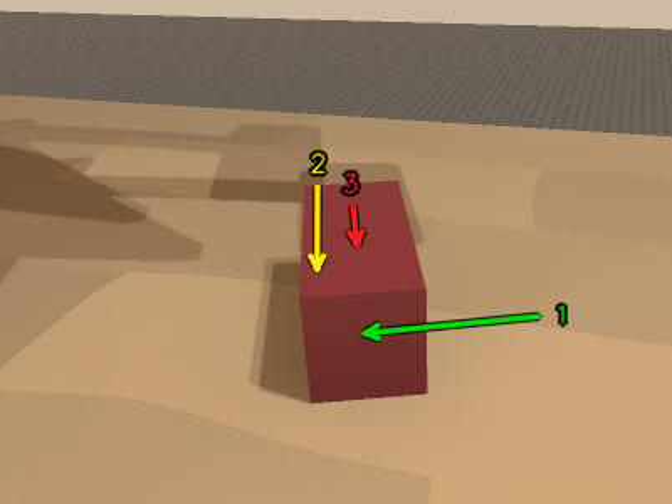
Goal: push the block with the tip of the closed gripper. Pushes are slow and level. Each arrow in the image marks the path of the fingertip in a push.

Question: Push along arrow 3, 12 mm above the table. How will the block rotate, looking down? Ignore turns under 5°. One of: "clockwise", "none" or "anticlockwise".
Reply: none
